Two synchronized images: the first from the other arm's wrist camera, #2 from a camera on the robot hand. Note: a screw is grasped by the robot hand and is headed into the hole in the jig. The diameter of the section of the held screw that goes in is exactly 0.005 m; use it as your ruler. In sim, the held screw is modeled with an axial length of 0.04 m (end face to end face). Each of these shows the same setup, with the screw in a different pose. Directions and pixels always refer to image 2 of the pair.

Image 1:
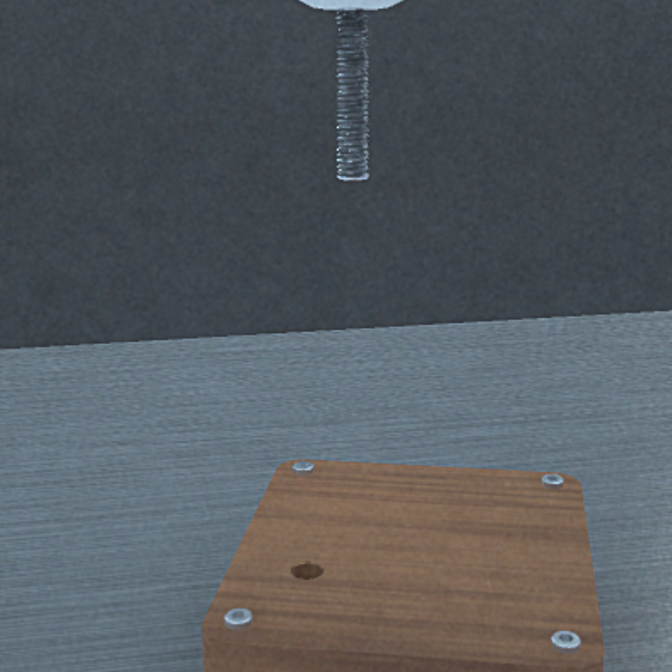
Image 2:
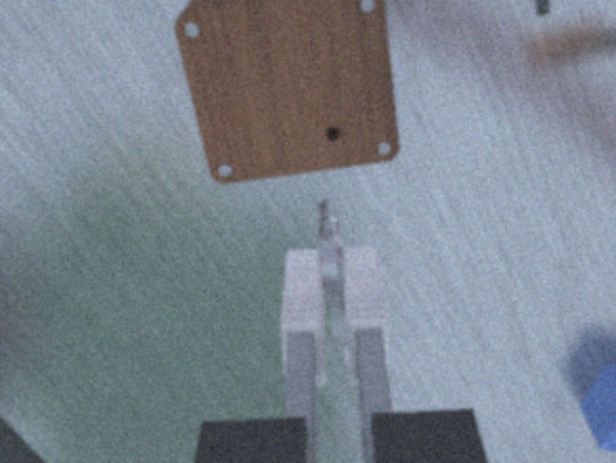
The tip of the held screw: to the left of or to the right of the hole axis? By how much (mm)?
2.9 mm left

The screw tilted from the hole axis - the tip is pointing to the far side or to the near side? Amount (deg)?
0°

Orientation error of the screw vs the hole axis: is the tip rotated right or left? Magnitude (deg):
1° left

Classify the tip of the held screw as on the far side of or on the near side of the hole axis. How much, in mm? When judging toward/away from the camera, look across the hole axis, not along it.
7.3 mm to the near side
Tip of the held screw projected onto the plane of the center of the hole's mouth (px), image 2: (322, 114)
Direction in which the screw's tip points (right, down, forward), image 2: [-0.06, -0.45, 0.89]

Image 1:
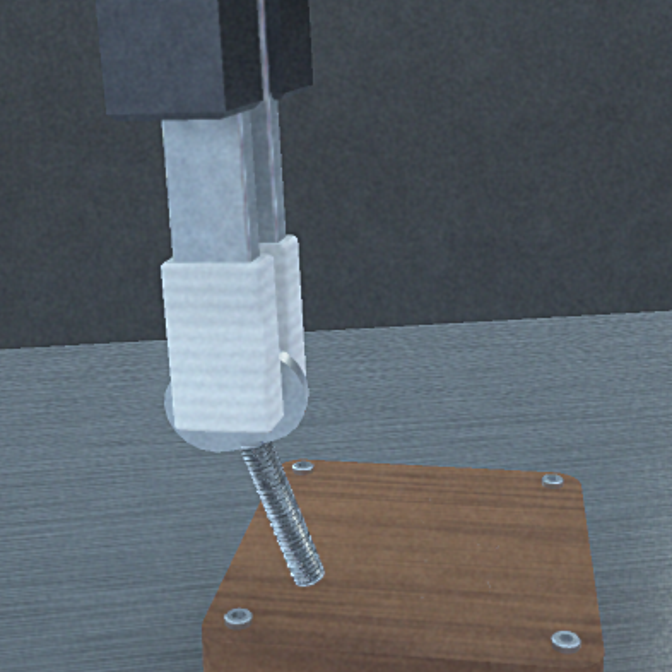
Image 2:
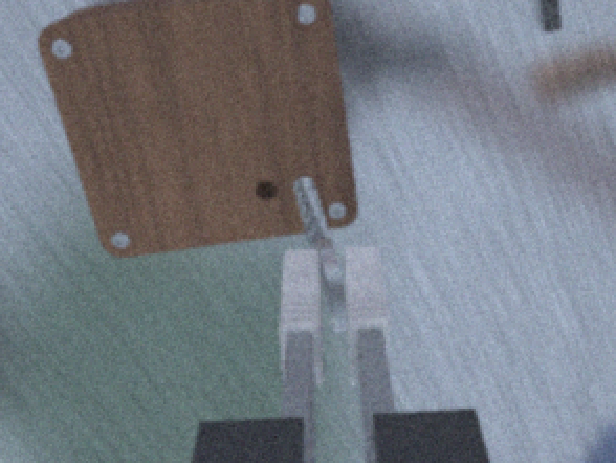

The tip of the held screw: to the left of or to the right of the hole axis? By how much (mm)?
8.9 mm right

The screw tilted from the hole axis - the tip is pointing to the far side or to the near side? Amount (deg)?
15° to the near side

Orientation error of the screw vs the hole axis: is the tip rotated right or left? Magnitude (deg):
13° left

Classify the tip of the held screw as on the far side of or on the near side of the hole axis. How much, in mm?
4.7 mm to the near side
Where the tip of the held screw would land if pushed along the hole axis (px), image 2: (304, 177)
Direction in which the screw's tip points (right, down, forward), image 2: [-0.22, -0.63, 0.75]

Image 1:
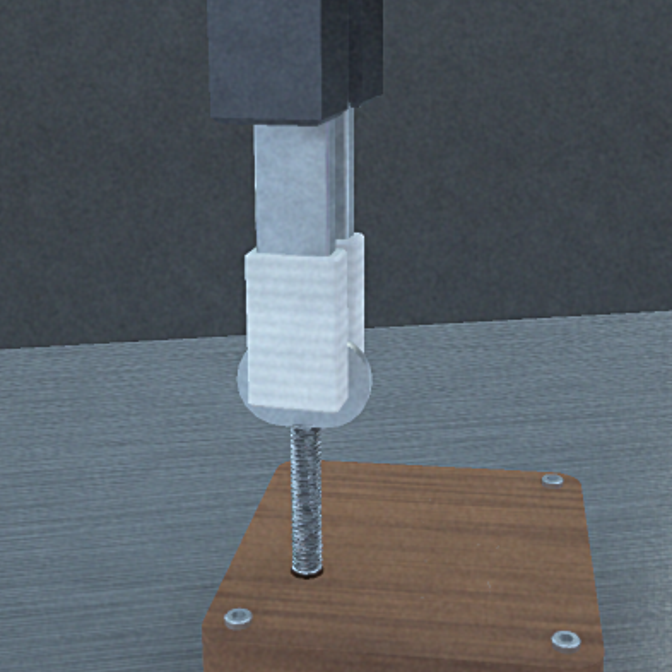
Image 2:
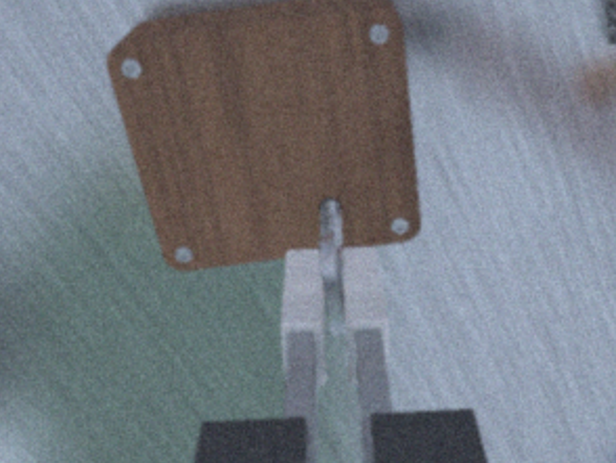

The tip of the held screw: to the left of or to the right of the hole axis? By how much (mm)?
0.0 mm

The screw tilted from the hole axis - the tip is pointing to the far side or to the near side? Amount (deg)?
0°

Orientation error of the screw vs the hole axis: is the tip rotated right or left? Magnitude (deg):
0°

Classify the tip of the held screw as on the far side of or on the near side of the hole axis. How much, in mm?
0.0 mm
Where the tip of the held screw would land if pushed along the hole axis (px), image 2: (330, 206)
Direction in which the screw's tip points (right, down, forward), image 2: [-0.04, -0.45, 0.89]
